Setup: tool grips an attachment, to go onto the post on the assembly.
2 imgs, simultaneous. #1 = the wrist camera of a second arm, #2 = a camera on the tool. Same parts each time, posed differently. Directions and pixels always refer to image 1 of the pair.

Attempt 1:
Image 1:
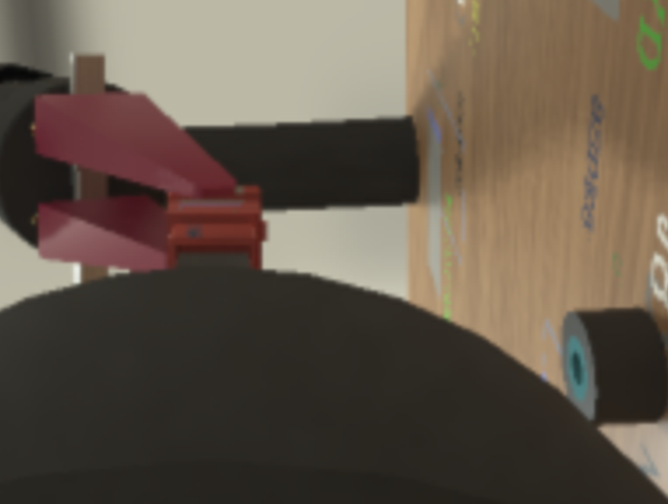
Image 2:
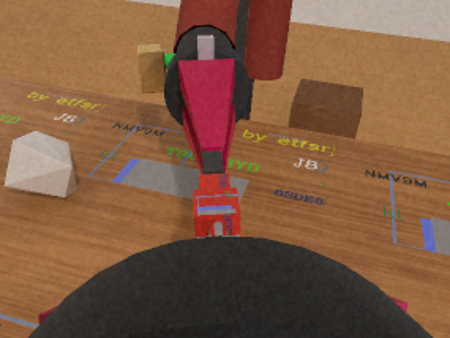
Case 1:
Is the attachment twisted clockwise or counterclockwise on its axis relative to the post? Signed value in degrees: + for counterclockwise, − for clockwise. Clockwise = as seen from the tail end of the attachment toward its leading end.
0
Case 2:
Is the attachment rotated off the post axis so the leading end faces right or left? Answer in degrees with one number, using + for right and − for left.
0
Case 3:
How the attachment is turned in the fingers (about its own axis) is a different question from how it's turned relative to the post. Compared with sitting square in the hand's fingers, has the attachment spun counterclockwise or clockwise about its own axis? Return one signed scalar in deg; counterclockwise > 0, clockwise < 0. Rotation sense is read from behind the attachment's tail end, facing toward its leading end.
0
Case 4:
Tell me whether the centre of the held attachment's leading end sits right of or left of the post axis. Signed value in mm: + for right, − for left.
0.0

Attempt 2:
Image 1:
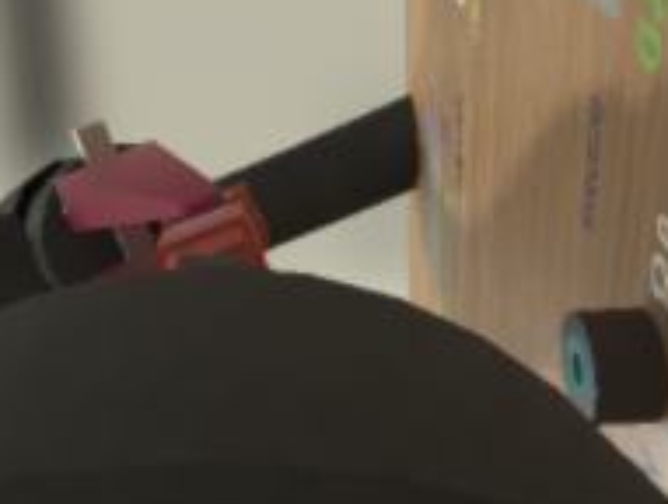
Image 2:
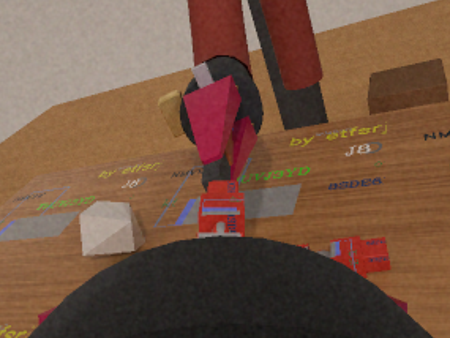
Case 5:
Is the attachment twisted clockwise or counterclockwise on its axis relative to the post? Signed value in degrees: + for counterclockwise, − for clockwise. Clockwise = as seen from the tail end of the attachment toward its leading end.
-22
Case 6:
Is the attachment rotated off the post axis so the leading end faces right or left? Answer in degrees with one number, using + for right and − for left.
0
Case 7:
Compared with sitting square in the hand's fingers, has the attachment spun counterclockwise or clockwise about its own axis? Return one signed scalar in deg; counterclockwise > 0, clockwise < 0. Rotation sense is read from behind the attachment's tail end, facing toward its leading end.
0
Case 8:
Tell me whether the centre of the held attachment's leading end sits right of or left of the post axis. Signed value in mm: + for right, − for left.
0.6

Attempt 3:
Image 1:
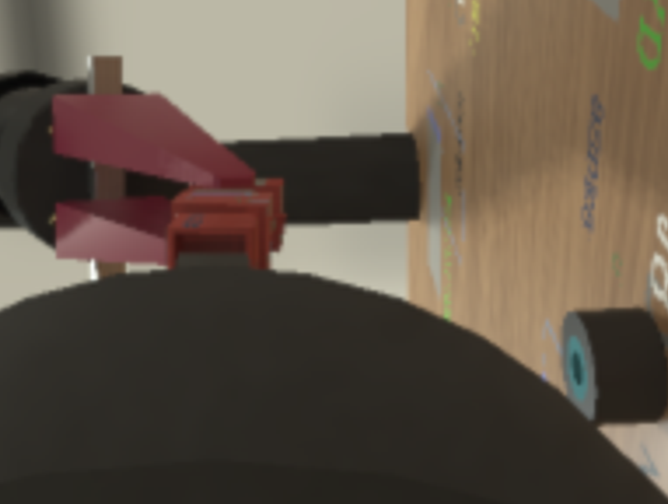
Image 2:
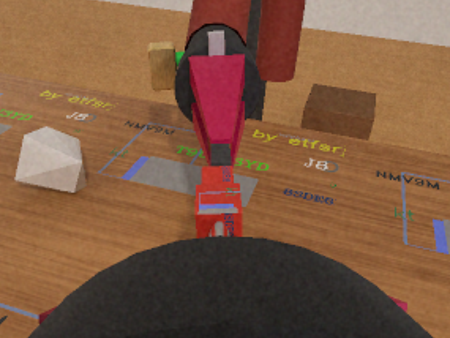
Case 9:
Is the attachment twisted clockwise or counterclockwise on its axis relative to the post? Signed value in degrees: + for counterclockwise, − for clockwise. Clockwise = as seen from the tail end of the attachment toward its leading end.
0
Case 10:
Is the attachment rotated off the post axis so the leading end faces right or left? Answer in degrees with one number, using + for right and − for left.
-7
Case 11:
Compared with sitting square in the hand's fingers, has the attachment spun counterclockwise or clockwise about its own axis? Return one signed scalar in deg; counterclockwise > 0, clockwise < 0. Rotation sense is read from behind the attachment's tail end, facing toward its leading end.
0
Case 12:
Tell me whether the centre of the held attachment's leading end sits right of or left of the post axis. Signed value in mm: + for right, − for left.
-0.8

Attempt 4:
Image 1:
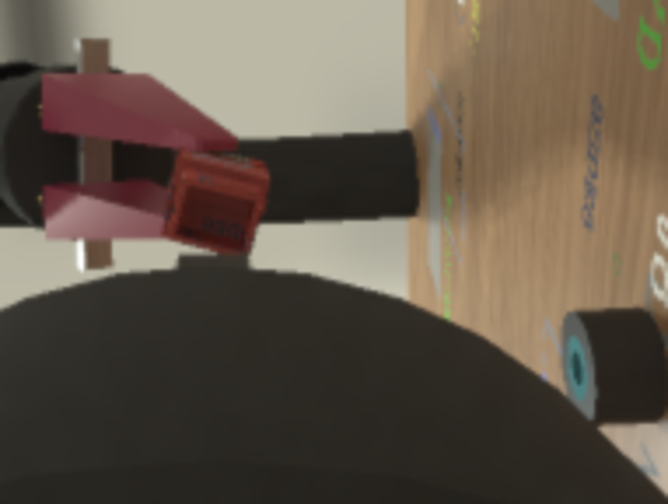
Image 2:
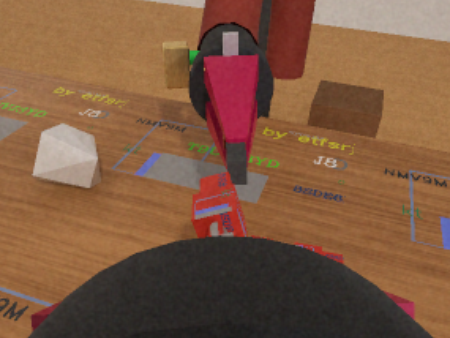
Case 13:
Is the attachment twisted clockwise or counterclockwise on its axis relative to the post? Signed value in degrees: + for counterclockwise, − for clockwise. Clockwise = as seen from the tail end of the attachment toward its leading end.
14
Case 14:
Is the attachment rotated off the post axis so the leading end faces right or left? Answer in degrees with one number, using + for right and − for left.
0
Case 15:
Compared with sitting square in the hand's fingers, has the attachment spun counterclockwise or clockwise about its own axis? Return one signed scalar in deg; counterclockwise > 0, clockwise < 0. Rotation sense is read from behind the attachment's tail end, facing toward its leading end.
14
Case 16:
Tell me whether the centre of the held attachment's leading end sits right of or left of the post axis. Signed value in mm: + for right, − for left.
0.4

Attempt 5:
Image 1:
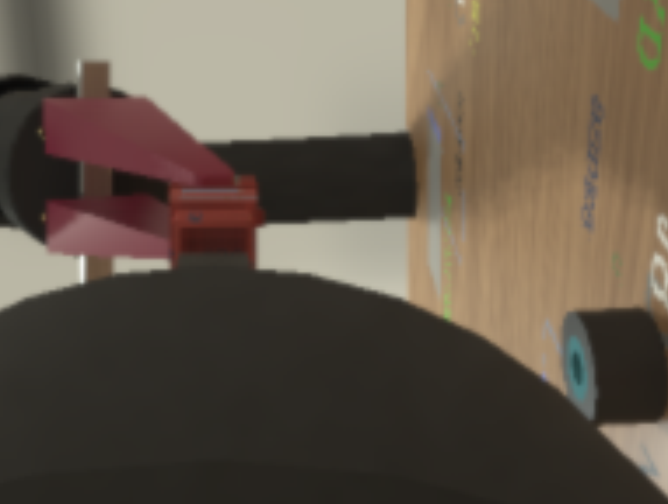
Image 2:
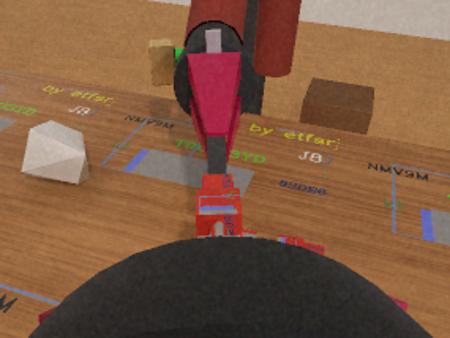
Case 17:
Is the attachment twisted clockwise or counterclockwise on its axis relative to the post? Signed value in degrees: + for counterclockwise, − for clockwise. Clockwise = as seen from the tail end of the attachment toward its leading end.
0
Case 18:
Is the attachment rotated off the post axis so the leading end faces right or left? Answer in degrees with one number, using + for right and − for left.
0
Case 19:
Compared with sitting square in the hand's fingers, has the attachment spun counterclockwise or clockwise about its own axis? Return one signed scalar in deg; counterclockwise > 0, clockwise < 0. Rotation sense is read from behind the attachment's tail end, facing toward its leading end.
0
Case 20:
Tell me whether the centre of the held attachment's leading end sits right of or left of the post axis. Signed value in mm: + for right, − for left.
0.0
